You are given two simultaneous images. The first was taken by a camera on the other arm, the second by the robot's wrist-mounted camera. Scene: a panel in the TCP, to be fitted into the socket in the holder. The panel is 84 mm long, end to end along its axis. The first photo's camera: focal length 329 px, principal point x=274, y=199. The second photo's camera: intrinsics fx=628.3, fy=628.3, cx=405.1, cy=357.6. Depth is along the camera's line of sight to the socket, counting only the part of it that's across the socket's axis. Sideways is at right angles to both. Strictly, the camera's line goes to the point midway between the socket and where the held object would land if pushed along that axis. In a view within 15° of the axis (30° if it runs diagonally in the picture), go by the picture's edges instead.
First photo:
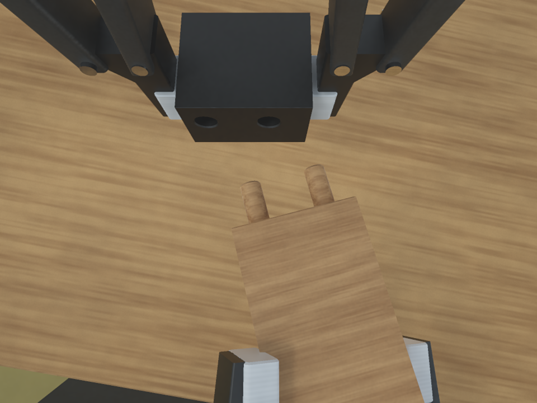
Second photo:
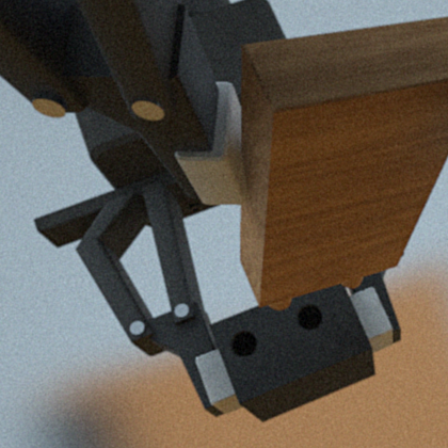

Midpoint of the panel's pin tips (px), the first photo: x=281, y=175
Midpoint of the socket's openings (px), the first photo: x=237, y=122
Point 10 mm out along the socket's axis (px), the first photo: x=236, y=149
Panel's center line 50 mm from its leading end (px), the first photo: x=324, y=329
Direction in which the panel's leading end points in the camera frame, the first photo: [-0.25, -0.94, 0.24]
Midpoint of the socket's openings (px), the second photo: x=277, y=330
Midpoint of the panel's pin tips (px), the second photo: x=315, y=289
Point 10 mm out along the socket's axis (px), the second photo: x=271, y=320
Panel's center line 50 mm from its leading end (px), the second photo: x=340, y=182
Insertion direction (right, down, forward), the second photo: [-0.02, 0.26, 0.97]
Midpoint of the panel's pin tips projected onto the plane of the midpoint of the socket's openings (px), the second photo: x=322, y=311
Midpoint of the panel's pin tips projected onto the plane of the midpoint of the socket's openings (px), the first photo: x=281, y=122
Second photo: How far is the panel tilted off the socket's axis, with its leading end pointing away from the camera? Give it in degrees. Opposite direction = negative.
-1
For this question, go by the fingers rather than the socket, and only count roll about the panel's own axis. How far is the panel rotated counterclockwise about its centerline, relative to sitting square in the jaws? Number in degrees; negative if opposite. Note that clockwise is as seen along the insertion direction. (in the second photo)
26
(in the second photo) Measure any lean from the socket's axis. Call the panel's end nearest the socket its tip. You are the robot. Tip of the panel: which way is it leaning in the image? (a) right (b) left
b
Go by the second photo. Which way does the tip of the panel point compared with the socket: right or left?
Left
